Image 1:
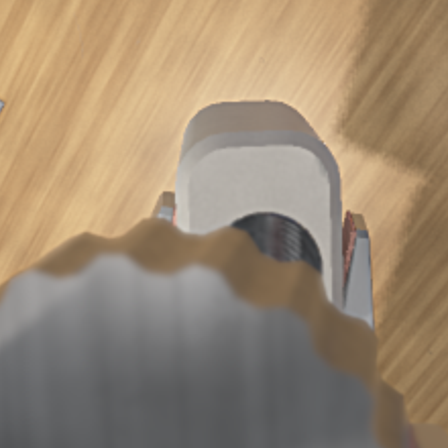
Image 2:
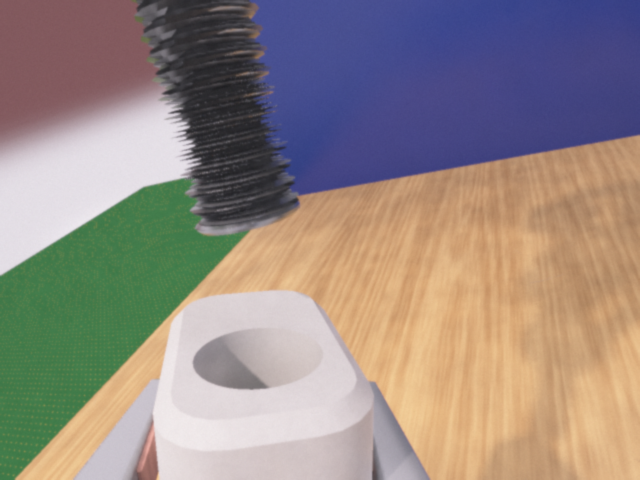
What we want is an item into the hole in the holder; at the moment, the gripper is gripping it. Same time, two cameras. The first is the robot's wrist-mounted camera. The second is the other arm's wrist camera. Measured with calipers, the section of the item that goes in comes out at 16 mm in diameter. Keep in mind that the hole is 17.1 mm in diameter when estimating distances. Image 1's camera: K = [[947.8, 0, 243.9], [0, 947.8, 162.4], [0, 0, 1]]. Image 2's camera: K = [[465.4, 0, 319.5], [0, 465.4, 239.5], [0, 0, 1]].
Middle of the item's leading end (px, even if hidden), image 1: (267, 265)
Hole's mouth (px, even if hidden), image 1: (261, 301)
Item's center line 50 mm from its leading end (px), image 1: (187, 422)
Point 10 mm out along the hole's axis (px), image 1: (265, 323)
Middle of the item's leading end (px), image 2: (250, 219)
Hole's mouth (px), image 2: (258, 354)
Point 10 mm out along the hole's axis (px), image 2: (256, 283)
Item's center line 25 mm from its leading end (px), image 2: (204, 39)
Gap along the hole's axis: 16.3 mm
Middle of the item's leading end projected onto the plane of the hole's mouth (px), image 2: (254, 322)
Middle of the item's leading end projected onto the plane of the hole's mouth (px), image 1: (261, 236)
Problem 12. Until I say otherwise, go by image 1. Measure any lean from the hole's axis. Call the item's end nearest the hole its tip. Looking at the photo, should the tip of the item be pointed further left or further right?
It should be pointed further left.
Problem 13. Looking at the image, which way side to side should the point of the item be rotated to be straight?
Left
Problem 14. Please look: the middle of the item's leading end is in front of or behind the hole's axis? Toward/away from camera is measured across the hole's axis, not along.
In front
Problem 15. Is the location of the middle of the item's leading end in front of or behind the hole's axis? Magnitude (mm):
In front, 10.4 mm
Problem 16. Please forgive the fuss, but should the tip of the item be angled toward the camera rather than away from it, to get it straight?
Yes
